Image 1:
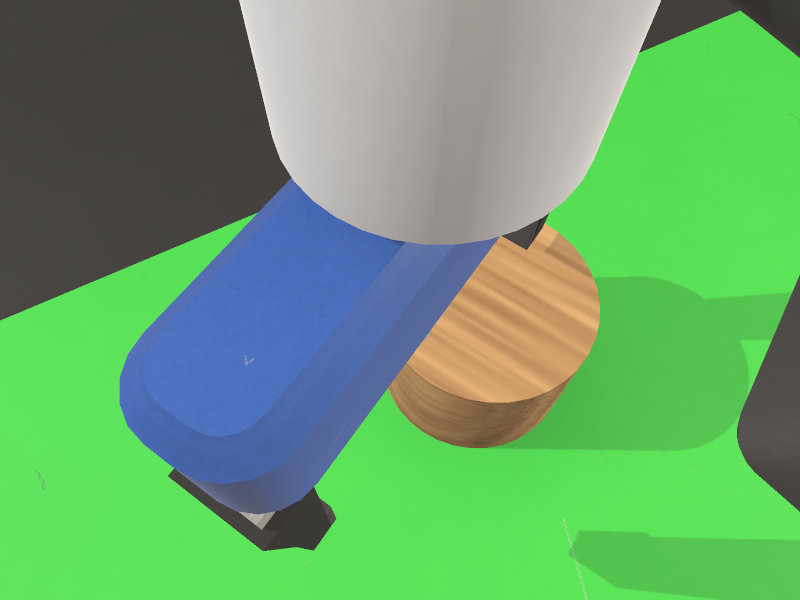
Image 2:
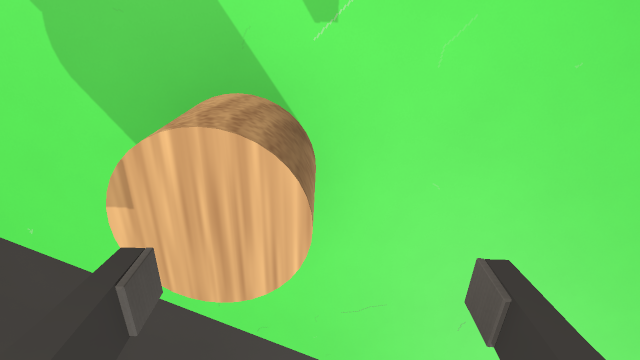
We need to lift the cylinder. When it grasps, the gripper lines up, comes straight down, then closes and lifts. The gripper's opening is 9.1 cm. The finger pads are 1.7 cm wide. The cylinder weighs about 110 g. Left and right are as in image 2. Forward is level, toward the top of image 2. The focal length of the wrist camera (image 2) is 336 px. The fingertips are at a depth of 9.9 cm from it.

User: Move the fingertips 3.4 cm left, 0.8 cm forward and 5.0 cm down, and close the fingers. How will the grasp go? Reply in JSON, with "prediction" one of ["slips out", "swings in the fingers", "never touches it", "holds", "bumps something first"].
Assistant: {"prediction": "holds"}

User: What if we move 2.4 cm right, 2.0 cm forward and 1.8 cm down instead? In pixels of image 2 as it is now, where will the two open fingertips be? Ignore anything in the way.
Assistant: [249, 183] and [536, 193]
